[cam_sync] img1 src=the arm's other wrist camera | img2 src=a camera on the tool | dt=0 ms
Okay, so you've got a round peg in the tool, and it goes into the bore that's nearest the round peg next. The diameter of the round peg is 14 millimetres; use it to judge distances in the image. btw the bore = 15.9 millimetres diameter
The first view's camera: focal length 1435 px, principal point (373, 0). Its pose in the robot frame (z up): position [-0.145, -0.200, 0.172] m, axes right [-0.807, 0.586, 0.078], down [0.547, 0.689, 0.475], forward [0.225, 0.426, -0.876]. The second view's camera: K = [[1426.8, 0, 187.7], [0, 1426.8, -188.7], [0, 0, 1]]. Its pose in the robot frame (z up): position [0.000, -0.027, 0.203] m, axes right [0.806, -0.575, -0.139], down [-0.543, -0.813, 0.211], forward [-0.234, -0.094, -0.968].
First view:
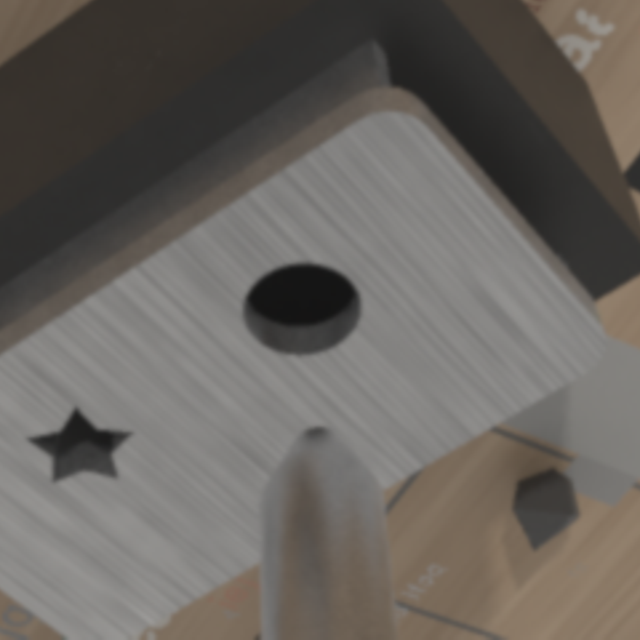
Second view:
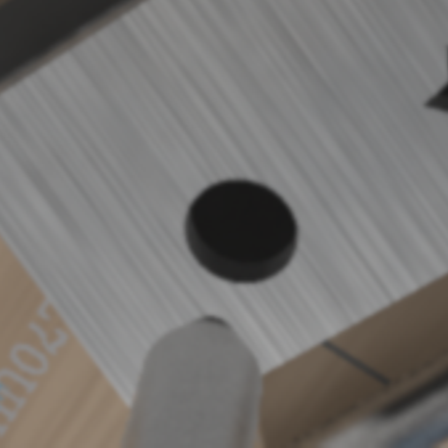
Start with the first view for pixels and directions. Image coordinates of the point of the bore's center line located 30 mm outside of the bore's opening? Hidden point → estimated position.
(311, 484)

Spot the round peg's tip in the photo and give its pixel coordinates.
(318, 445)

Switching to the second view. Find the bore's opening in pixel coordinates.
(240, 231)

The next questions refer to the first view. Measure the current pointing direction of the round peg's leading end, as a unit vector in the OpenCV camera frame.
[-0.08, -0.48, 0.88]

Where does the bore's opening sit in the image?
(302, 310)

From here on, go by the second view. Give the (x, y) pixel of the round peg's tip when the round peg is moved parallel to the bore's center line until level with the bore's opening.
(233, 235)

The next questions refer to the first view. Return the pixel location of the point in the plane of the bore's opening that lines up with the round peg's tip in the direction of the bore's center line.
(309, 305)

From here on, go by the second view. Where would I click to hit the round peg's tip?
(211, 338)

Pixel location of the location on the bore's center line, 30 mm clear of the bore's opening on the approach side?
(214, 358)

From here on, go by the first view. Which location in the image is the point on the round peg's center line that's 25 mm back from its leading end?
(329, 628)

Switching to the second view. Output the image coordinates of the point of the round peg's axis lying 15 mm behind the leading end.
(194, 415)

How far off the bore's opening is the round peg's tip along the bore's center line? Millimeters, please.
25 mm

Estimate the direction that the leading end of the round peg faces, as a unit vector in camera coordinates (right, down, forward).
[0.14, -0.21, 0.97]

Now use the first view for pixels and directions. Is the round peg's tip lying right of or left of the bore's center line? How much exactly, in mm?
Right, 1 mm
